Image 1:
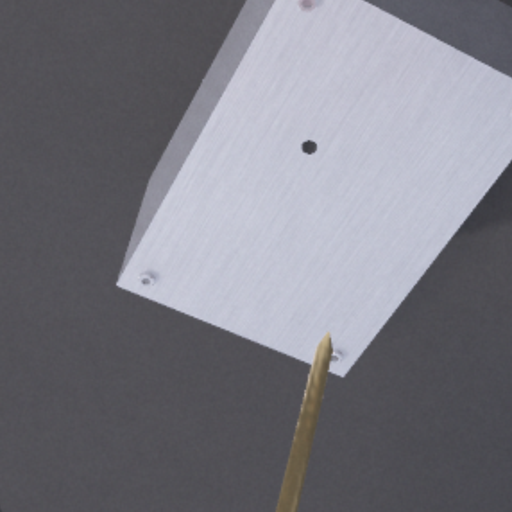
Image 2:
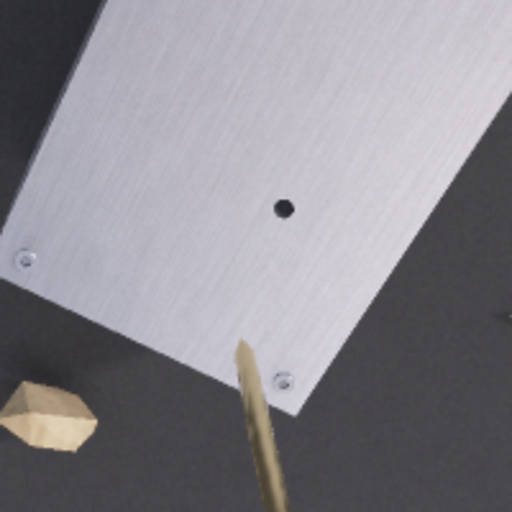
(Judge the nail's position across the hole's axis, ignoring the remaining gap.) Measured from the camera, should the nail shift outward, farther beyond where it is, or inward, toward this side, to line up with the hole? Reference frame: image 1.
Inward
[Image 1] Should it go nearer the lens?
Yes
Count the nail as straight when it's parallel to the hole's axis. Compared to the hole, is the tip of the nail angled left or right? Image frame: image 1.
Right.
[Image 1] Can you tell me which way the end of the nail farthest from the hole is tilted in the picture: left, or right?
Left
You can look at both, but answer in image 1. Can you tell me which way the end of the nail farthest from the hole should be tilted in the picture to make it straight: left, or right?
Right
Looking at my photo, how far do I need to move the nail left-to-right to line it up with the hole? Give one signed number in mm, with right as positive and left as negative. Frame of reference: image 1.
-5.1 mm
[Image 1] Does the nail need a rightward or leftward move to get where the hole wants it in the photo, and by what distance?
Leftward, 5.1 mm
